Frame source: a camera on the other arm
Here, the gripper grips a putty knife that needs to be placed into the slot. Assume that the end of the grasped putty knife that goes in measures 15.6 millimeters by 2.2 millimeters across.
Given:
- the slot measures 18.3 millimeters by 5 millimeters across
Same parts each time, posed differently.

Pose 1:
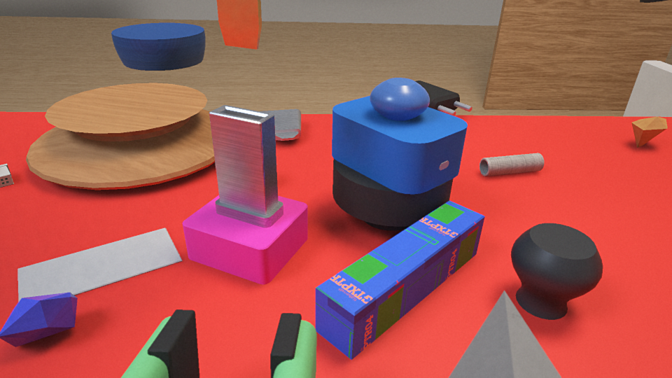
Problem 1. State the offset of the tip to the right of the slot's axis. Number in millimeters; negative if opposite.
+2
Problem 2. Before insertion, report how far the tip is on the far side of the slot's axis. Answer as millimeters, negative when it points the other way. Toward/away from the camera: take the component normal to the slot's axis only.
-1
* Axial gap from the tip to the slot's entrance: 25 mm

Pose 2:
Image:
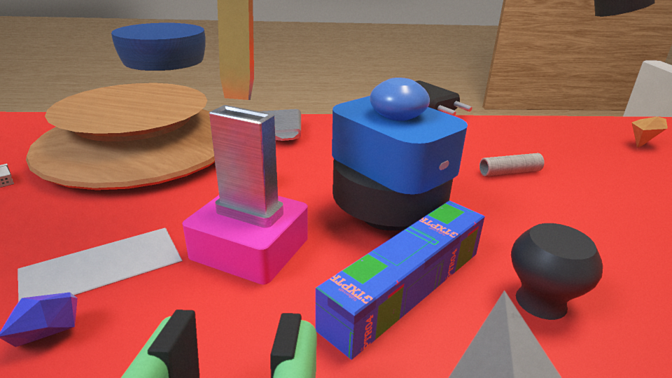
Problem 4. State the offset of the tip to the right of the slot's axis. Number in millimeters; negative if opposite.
-1
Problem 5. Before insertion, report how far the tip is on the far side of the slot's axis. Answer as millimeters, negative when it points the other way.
0
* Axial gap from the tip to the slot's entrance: 6 mm

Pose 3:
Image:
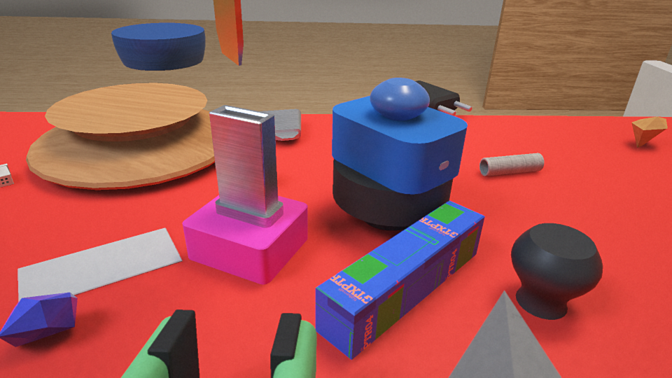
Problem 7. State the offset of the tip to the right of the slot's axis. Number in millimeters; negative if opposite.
-2
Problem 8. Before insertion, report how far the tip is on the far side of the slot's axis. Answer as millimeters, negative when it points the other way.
-3
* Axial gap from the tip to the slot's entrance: 21 mm

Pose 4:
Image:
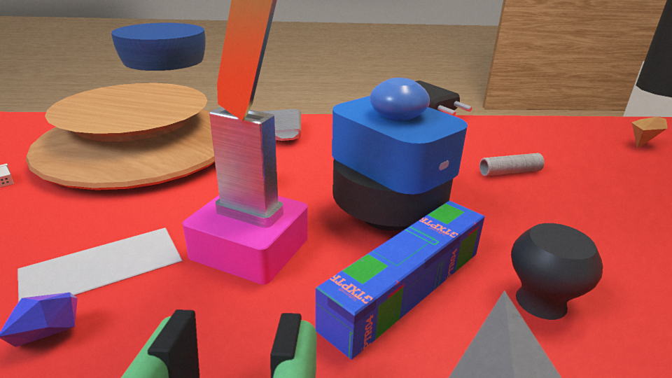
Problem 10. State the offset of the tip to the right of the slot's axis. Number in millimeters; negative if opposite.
-4
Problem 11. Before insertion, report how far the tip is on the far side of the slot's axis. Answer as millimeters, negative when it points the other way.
-4
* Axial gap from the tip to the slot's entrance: 2 mm

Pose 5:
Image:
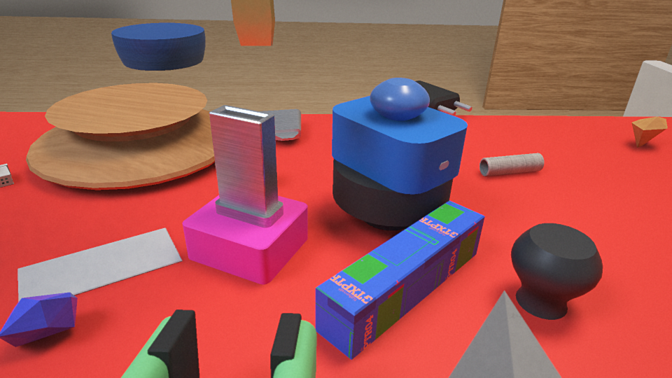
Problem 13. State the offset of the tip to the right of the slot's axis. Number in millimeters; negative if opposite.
+7
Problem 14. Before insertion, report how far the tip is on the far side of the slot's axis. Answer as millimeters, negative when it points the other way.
-5
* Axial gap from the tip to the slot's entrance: 26 mm

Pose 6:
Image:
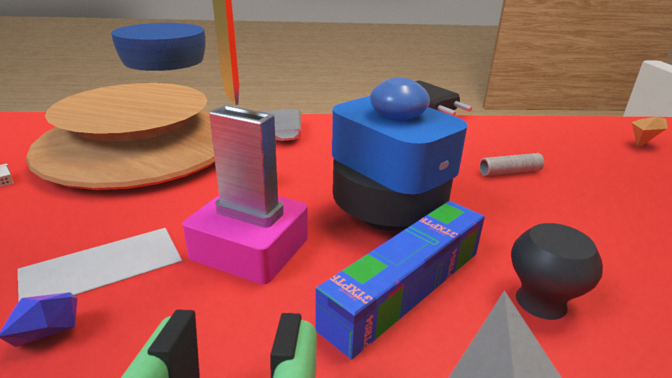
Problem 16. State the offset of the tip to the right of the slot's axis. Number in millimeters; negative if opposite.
-3
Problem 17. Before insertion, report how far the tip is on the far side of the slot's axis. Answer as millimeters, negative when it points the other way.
+2
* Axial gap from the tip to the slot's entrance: 5 mm

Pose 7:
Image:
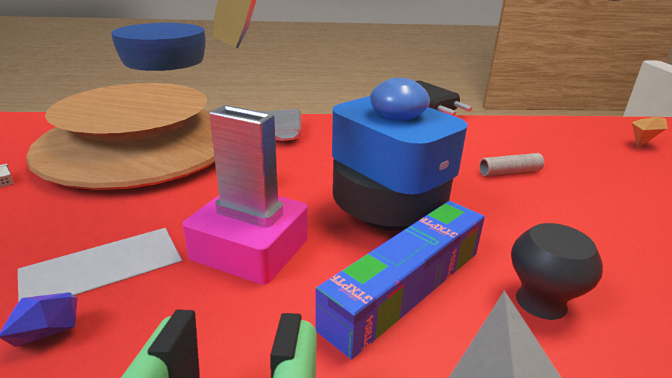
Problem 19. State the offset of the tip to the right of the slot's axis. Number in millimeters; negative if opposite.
-4
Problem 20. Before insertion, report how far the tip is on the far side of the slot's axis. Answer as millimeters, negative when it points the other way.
+3
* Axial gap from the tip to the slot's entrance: 26 mm

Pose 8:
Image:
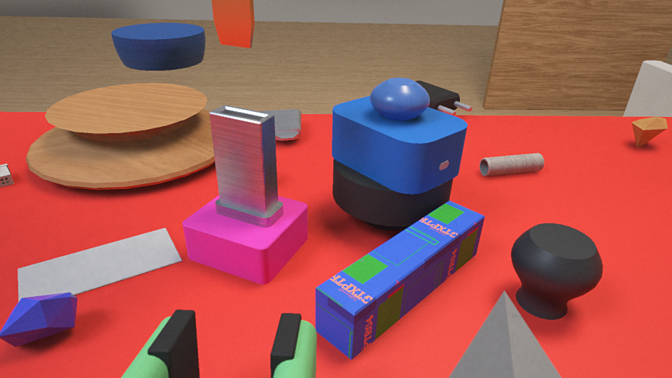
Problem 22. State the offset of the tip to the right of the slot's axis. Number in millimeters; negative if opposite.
0
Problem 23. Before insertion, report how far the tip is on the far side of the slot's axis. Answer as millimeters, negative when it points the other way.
0
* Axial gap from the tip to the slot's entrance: 25 mm
